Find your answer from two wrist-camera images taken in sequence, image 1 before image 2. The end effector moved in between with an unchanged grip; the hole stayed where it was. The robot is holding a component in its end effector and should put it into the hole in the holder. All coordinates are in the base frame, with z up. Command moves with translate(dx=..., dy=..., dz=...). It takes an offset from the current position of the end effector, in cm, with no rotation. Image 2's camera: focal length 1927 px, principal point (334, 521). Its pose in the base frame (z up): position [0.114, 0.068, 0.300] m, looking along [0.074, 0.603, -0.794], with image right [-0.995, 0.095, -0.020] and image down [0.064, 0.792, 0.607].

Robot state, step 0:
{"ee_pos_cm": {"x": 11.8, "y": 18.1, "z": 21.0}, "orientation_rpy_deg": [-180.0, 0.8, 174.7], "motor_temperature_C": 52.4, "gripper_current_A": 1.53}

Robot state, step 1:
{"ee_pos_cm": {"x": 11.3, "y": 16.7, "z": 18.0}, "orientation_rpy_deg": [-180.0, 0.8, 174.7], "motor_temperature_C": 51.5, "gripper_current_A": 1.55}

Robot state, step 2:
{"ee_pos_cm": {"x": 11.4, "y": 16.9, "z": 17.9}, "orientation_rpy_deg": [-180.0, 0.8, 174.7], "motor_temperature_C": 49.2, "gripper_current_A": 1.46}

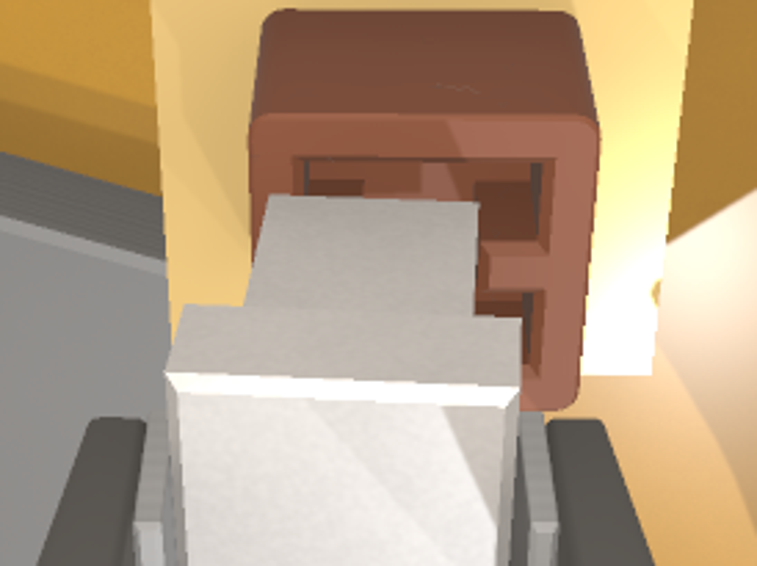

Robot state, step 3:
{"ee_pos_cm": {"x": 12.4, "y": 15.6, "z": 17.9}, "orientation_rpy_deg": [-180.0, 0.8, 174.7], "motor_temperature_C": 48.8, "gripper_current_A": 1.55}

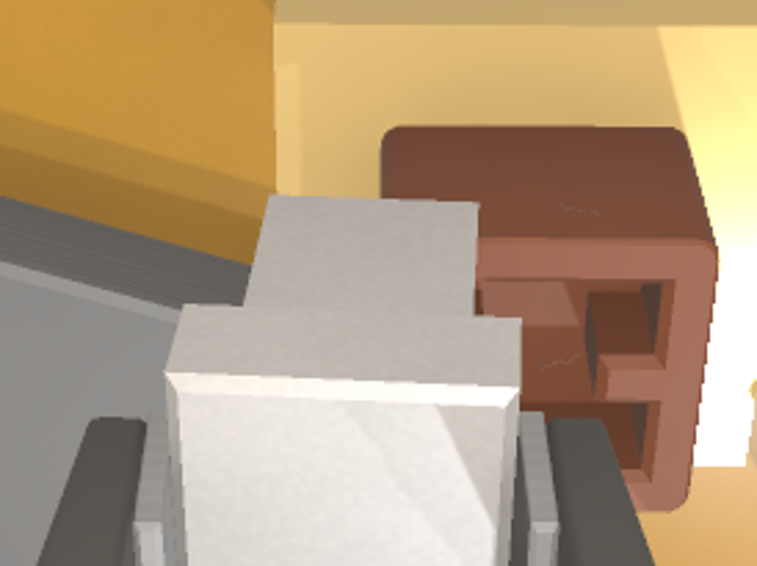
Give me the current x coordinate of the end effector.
12.4 cm
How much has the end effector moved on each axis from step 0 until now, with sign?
{"x": 0.6, "y": -2.5, "z": -3.1}
